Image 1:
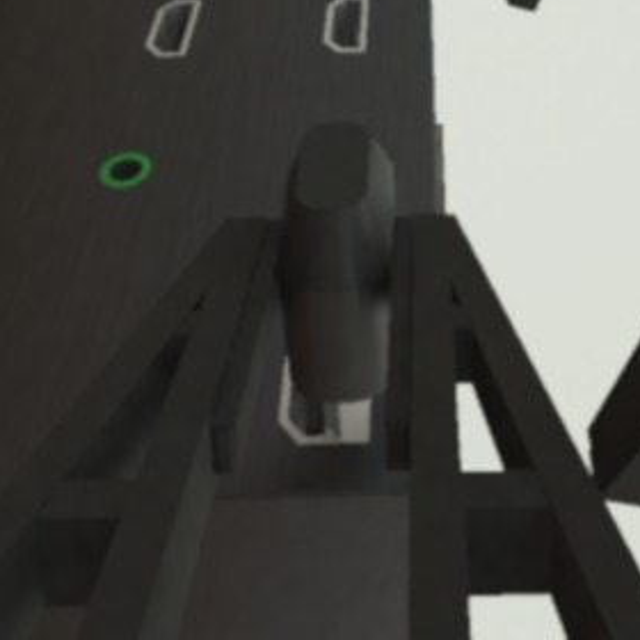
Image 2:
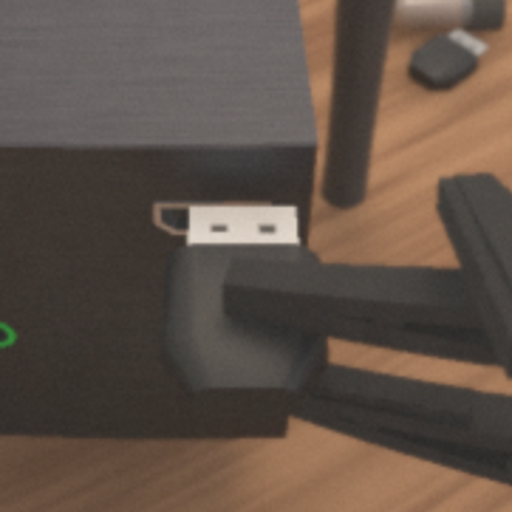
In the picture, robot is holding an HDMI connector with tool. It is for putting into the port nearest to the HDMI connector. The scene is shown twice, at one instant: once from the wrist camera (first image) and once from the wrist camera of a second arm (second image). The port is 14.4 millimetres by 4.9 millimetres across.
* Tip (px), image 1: [350, 385]
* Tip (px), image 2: [242, 216]
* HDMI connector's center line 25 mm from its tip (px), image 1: [336, 202]
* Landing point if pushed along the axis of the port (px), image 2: [241, 197]
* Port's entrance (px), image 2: [212, 219]
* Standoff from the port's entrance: 3.6 mm
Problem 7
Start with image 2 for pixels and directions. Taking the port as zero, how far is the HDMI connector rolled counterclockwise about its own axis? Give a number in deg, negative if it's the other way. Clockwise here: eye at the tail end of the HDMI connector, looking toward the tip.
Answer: 0
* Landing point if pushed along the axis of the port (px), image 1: [351, 407]
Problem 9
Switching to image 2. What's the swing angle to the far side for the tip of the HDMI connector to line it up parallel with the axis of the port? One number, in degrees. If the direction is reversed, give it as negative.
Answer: 0
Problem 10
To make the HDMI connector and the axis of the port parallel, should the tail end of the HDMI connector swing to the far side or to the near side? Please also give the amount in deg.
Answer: 0°
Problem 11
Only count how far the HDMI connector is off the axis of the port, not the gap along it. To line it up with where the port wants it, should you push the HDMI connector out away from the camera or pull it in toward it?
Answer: Push out
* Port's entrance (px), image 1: [314, 378]
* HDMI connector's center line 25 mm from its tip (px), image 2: [245, 369]
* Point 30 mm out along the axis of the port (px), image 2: [216, 399]
